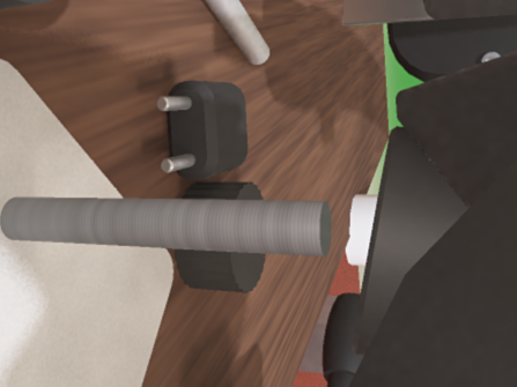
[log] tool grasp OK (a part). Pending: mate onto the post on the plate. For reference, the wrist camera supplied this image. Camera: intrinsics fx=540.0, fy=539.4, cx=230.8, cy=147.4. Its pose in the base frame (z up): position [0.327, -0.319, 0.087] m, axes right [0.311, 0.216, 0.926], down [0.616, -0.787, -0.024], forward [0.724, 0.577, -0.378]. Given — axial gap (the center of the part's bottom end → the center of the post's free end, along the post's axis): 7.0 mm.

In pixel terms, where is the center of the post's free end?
[325, 228]
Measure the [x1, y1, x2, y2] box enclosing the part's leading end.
[351, 125, 391, 352]
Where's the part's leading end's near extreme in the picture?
[369, 240]
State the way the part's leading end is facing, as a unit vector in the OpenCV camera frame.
[-0.94, -0.17, 0.29]
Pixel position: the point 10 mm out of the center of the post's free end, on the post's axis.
[388, 230]
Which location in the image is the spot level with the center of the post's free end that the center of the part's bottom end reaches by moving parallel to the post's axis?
[330, 235]
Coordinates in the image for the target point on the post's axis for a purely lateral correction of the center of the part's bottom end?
[368, 230]
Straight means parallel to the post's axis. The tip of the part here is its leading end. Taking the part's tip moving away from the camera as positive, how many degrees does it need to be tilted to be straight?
7°
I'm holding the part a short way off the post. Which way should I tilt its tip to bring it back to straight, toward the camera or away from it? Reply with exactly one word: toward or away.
away
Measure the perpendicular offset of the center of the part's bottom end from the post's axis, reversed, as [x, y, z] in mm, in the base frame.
[-3.7, -0.9, 0.0]
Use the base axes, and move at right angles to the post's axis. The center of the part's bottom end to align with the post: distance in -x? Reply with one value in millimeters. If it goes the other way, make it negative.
+4
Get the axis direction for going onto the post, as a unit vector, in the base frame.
[0.00, 0.00, -1.00]
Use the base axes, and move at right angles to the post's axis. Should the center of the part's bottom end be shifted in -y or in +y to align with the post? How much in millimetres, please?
-y, 1 mm
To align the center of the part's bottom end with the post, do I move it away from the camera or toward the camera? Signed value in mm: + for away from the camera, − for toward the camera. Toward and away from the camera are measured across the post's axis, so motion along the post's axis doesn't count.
-4
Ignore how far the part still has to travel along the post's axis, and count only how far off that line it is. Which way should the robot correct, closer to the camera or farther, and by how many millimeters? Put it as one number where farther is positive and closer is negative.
-4 mm
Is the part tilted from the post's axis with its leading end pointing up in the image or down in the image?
Up
